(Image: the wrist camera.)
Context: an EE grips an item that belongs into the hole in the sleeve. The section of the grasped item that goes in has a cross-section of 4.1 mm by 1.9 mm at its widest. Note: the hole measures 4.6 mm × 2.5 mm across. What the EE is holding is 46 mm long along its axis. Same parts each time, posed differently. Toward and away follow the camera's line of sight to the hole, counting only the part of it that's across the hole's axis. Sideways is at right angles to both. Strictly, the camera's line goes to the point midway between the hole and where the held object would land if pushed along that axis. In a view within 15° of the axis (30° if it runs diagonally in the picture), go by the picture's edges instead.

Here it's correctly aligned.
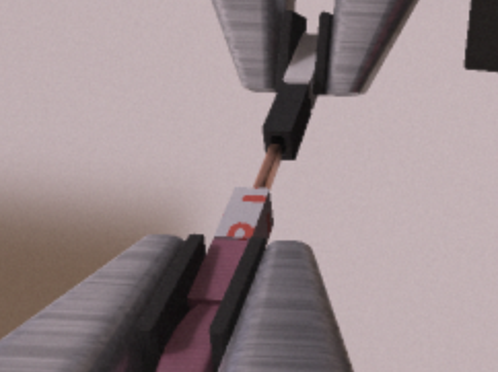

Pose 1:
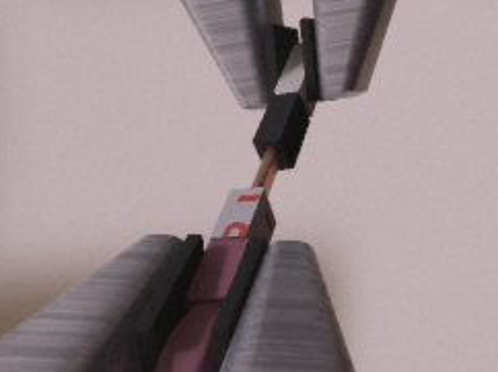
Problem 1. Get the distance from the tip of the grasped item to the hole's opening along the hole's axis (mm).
0.2

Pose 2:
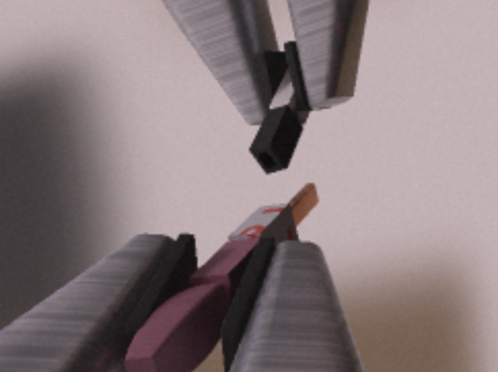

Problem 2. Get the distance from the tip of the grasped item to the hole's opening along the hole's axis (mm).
19.2

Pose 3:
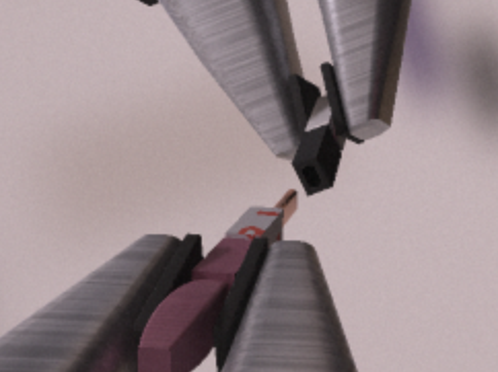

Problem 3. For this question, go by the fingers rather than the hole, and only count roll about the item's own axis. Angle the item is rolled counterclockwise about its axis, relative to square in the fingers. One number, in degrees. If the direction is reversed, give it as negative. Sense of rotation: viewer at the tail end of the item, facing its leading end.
0

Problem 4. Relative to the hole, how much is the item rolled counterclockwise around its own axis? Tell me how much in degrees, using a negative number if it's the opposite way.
-23

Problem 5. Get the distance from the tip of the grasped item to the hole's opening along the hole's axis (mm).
6.3

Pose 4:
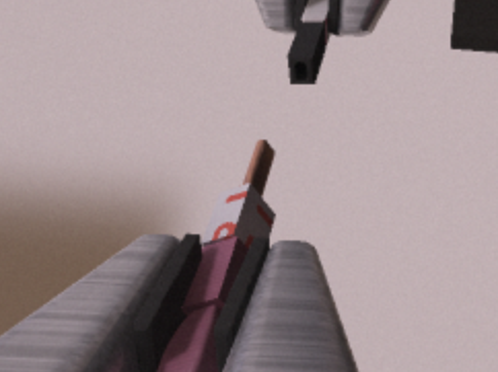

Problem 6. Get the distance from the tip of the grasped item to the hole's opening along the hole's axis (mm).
25.9

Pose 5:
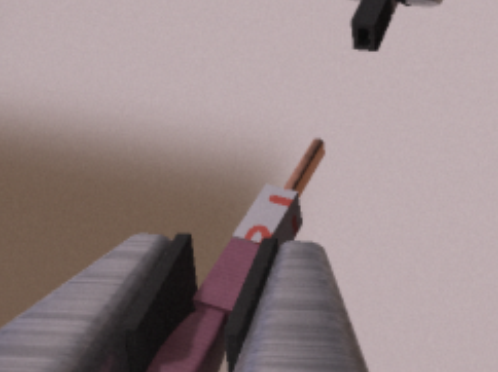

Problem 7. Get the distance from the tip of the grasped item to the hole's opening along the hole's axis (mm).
29.9

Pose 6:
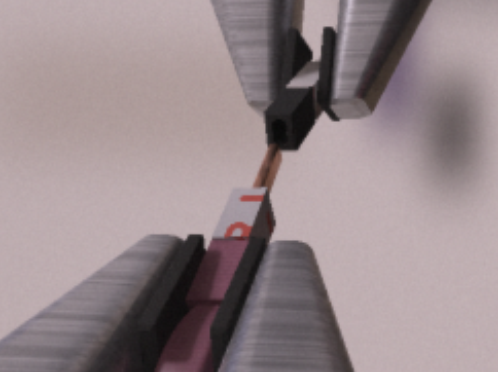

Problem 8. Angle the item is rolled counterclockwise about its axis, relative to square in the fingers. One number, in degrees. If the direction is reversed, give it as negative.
5

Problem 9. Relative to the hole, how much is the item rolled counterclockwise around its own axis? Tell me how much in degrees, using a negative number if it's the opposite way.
0

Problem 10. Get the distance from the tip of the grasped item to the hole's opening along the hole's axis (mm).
0.8

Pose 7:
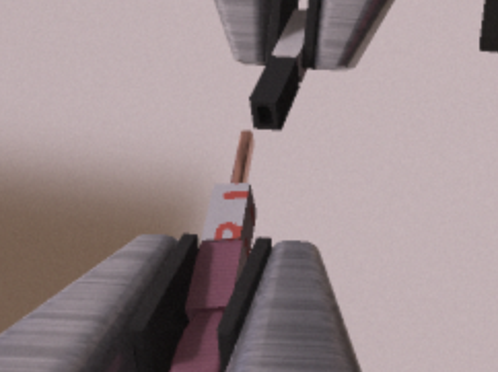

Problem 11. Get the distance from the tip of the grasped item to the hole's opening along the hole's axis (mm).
8.3
